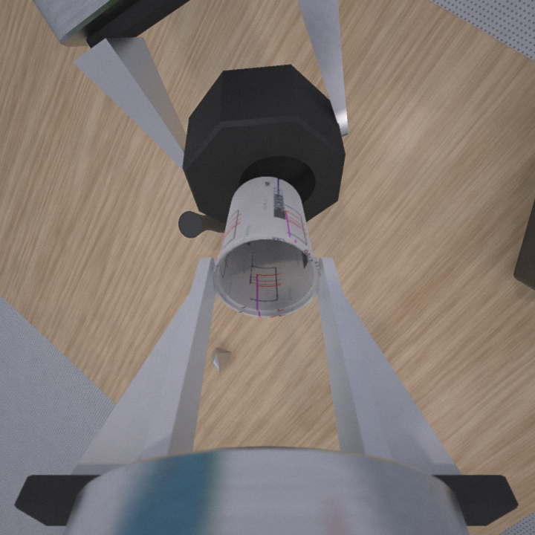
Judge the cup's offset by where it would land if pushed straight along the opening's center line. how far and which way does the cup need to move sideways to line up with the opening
6.2 mm right
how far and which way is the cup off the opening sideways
6.2 mm left
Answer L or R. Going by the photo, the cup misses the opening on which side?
L
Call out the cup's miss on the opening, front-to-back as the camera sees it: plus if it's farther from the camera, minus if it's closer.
+1.7 mm
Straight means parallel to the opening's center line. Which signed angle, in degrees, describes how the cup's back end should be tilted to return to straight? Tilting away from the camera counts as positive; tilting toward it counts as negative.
+19°
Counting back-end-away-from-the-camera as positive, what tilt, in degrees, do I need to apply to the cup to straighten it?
19 degrees
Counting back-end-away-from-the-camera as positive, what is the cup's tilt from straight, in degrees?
-19 degrees
